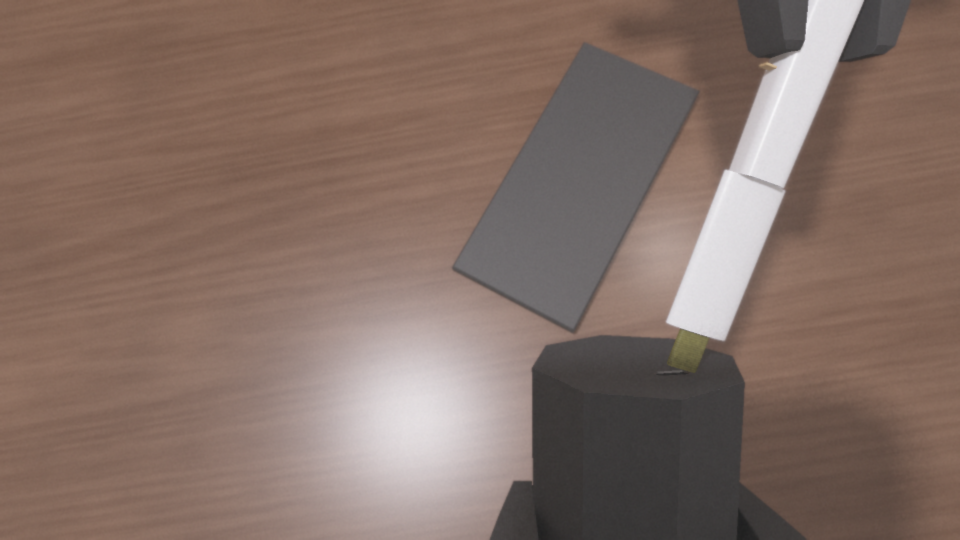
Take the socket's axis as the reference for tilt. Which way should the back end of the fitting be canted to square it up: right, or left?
It should be canted left.
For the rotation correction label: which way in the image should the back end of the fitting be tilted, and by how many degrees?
Left, 18°
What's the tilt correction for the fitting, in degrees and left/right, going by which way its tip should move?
18° right
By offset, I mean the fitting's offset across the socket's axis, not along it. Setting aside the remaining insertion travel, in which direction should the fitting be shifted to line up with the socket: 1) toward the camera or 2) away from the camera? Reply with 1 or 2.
2
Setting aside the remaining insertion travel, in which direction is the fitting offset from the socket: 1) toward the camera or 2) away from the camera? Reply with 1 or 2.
1
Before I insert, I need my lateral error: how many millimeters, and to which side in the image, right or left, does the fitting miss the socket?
1.2 mm, right
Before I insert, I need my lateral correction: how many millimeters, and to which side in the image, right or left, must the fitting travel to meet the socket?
1.2 mm, left
